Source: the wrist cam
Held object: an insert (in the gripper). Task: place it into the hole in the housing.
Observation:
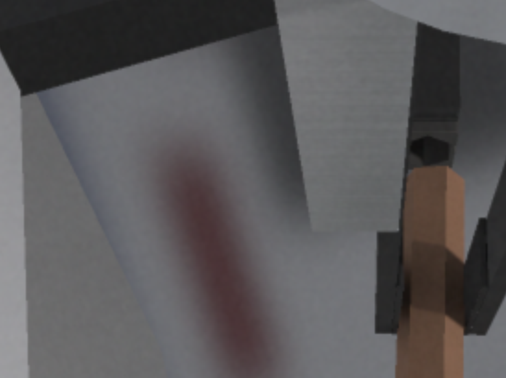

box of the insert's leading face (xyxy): [403, 165, 462, 196]
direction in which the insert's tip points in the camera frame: [0.06, -0.94, 0.32]
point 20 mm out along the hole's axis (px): [426, 209]
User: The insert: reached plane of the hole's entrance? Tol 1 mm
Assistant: no
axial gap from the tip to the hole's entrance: 23.8 mm
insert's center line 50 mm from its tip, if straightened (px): [435, 357]
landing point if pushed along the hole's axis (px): [432, 107]
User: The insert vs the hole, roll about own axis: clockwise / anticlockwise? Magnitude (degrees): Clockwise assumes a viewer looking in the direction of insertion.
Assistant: clockwise, 20 degrees
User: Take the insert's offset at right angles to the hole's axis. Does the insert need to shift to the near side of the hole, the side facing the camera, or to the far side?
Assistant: far
